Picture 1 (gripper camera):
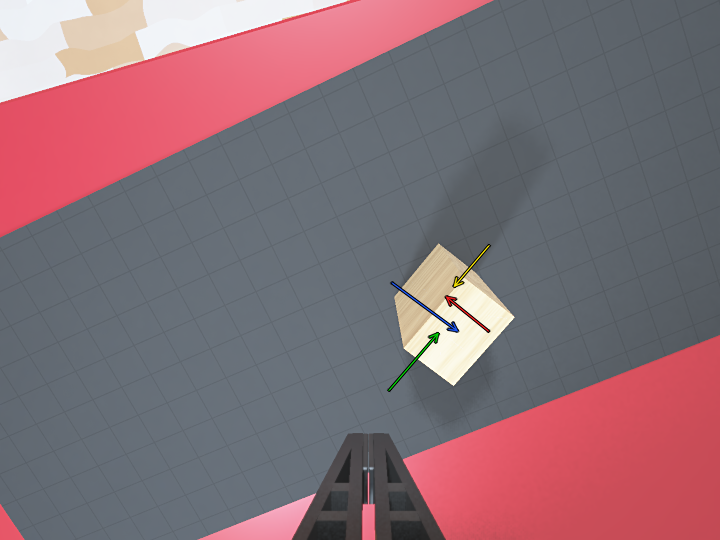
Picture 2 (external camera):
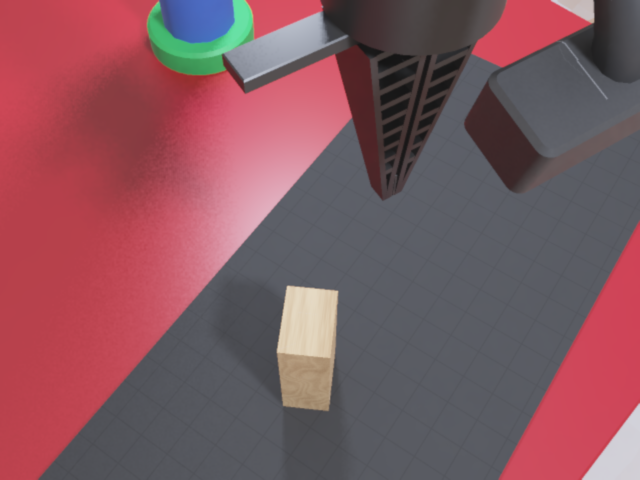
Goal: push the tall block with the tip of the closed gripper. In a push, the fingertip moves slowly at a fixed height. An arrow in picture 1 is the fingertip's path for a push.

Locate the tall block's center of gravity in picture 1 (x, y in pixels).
[445, 305]

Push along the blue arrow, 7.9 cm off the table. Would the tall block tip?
Yes
